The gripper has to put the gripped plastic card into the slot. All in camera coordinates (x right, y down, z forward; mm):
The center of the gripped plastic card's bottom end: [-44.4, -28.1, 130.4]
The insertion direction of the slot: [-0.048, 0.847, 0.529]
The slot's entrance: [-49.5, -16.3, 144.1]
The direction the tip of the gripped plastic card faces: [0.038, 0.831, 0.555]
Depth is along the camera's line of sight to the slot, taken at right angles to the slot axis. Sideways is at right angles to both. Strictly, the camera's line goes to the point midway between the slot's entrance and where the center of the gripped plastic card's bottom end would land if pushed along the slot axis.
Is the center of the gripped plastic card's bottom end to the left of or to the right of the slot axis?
Right

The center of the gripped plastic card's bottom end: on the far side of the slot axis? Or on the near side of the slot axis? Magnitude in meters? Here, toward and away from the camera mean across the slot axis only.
Near side, 0.0065 m

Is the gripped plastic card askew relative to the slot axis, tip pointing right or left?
Right
